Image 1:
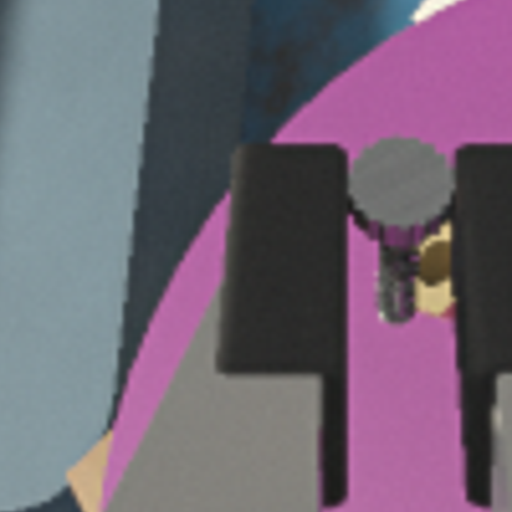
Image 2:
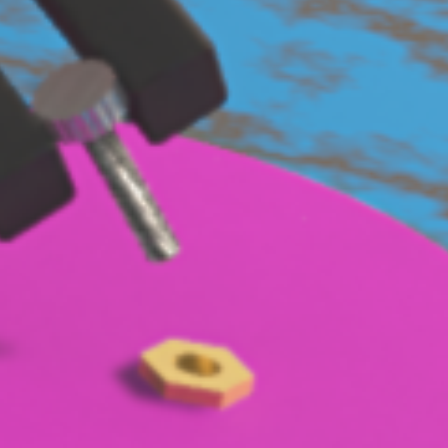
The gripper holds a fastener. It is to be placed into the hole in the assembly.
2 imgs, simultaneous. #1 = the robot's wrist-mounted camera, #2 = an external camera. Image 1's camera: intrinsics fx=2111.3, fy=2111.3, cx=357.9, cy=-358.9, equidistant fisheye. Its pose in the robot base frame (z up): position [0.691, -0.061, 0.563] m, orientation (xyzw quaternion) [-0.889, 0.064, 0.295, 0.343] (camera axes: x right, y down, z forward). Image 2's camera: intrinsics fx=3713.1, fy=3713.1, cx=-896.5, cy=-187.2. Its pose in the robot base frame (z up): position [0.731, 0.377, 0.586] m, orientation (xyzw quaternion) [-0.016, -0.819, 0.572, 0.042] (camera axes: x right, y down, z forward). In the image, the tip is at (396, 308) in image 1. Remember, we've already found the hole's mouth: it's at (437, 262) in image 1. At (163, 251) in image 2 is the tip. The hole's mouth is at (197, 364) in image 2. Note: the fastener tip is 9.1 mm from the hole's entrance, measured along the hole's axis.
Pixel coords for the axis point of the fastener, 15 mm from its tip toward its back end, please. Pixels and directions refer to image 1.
(399, 234)
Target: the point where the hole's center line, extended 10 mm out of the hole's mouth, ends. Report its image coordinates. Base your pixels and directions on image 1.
(382, 225)
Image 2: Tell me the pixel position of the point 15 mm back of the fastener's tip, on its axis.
(108, 154)
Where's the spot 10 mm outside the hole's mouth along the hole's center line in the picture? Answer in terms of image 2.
(211, 282)
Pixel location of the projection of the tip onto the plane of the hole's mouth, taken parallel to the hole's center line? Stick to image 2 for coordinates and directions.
(151, 325)
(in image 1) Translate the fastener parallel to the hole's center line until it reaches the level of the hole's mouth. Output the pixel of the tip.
(447, 340)
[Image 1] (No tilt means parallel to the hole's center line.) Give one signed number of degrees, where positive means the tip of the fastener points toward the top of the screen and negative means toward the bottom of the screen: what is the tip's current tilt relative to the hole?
-24
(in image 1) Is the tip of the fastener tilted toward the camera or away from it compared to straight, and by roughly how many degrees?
Away from the camera, 26°
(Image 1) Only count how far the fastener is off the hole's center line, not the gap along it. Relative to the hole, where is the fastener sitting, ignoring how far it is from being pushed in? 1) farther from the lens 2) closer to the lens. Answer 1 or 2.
2
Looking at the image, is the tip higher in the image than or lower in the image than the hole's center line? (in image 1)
Lower
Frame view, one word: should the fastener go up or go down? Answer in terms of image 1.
up
